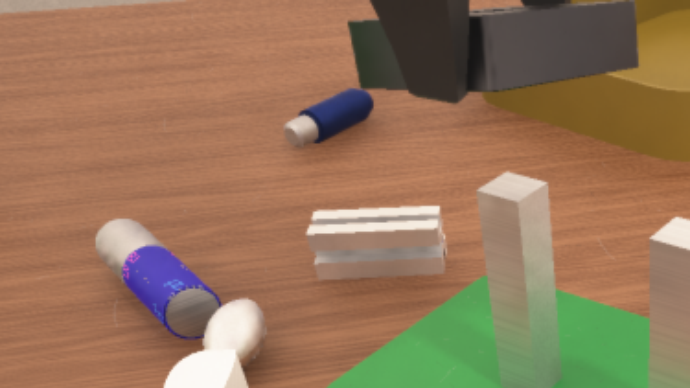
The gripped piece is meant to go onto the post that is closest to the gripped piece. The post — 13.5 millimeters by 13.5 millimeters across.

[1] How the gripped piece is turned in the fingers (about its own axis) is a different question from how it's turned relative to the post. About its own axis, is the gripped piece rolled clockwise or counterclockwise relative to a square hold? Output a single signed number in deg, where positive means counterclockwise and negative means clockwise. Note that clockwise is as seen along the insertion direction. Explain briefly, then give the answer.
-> Across its bottom, its midline runs from [421, 90] to [570, 66]
Square in the fingers, that would run from [446, 90] to [546, 67]
So it's rolled about 18° clockwise
Answer: -18
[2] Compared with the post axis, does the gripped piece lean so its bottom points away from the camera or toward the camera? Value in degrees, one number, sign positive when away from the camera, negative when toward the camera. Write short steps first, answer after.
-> If it were straight, the gripped piece would be seen about 72° from end-on
It's seen about 86° from end-on
Its back end leans 86 - 72 = 14° away from the camera, so its bottom points toward the camera
Answer: -14
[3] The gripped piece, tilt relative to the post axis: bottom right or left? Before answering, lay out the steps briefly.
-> Bottom at [501, 77]
10 mm back along its center line: [495, 32]
If it were straight, that would be at [496, 34]
The difference has a component of 1.2 px left
At about 4.2 px/mm, that's 1.2 / 4.2 = 0.3 mm
Its back end leans asin(0.3 / 10) = 2° that way, so its bottom points right
Answer: right
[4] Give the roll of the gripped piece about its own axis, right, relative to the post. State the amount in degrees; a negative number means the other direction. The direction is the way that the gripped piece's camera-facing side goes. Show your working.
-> Across its bottom, its midline runs from [421, 90] to [570, 66]
Matched to the post, that would run from [432, 90] to [559, 66]
So it's rolled about 8° left
Answer: -8
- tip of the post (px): [512, 186]
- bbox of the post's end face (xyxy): [476, 171, 547, 201]
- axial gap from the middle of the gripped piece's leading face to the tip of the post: 27.9 mm
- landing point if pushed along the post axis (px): [512, 186]
